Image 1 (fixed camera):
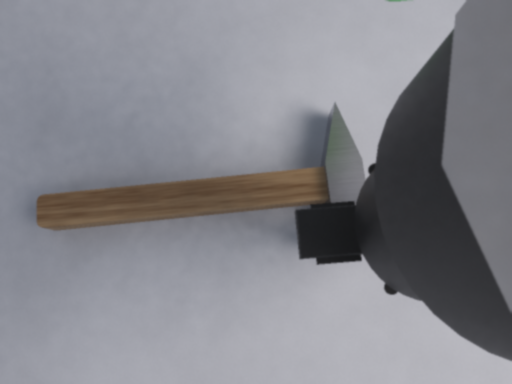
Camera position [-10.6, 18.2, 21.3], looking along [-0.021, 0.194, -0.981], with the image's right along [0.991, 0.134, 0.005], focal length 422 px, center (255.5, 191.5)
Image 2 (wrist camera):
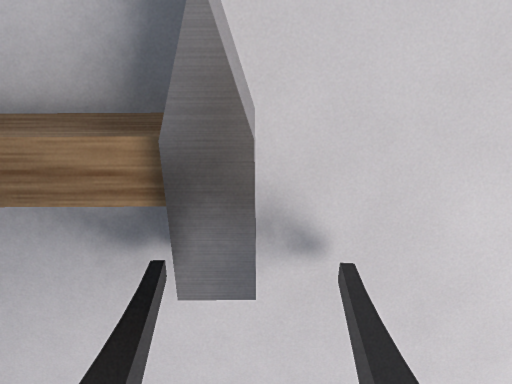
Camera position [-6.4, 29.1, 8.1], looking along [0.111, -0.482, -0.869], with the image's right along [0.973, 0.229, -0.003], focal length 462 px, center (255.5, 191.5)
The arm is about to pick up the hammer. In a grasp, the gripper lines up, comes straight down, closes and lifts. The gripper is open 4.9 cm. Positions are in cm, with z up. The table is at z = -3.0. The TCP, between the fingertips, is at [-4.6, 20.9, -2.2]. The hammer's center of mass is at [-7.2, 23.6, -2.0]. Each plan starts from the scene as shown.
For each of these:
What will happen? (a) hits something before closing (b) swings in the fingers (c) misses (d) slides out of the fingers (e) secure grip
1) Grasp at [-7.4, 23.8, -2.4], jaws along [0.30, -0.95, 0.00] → a
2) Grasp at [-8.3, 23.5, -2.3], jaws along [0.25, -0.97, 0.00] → e
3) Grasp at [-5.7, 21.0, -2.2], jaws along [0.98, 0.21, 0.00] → e
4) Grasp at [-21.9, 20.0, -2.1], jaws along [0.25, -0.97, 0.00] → b
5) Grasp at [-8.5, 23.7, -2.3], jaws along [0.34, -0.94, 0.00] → e
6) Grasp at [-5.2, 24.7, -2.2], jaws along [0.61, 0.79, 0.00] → a
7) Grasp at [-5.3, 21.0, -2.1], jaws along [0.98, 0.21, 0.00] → e
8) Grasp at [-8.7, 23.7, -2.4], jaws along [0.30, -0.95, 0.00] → e
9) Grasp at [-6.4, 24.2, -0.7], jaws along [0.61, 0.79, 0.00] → c
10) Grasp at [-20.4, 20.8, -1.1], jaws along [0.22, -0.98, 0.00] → c
